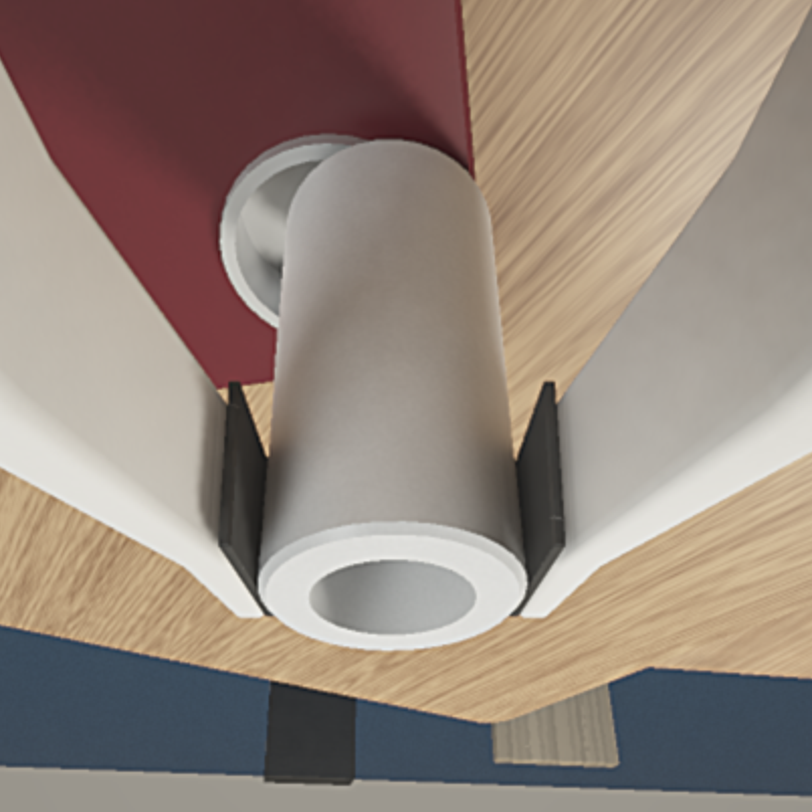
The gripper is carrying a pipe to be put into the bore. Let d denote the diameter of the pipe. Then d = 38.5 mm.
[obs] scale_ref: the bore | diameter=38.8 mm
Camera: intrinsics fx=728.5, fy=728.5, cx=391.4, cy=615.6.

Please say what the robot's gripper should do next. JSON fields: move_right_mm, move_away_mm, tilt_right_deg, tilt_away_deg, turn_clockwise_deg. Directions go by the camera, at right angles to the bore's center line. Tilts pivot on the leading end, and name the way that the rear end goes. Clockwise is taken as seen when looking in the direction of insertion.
{"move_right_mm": -10.1, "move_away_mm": 4.6, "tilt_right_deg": 0, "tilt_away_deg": 0, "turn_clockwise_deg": 0}
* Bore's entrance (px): (336, 258)
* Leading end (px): (389, 243)
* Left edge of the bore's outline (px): (235, 254)
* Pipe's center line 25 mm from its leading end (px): (390, 341)
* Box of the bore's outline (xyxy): [234, 159, 435, 335]
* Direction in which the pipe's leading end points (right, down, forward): [-0.01, -0.90, 0.43]
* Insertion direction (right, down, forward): [-0.01, -0.90, 0.43]
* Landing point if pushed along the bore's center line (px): (389, 239)
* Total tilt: 0°
